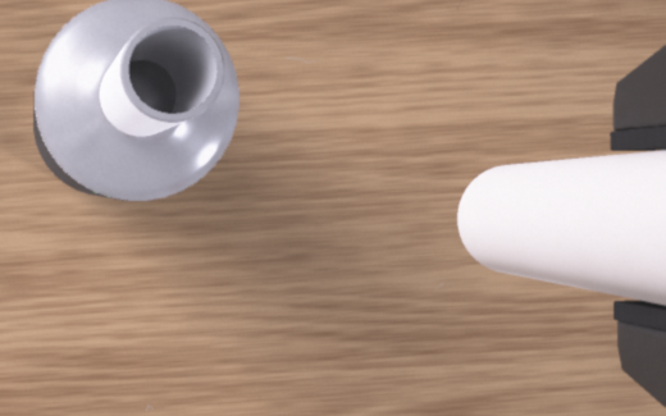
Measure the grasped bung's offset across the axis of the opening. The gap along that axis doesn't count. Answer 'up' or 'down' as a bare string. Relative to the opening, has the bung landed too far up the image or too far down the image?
down
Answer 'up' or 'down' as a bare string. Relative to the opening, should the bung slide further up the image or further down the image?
up
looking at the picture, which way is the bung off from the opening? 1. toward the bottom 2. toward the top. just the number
1
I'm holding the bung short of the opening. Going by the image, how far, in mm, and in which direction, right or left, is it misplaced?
32.7 mm, right
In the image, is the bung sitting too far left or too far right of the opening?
Right
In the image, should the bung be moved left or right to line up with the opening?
Left
